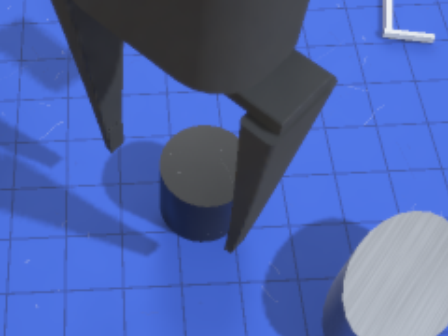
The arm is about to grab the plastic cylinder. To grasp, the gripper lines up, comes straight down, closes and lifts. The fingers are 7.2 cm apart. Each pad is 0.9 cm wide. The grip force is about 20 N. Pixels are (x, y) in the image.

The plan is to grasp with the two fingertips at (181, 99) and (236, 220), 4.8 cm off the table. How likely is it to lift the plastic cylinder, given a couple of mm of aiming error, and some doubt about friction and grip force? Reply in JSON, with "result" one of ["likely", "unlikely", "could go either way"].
{"result": "unlikely"}
